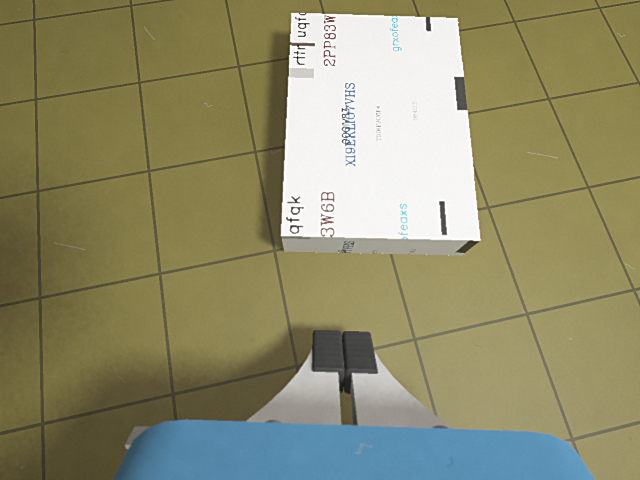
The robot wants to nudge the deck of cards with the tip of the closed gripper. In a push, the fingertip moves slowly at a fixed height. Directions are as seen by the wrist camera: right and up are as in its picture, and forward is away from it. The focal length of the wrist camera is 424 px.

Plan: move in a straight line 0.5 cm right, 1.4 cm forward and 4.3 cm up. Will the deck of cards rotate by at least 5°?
No.
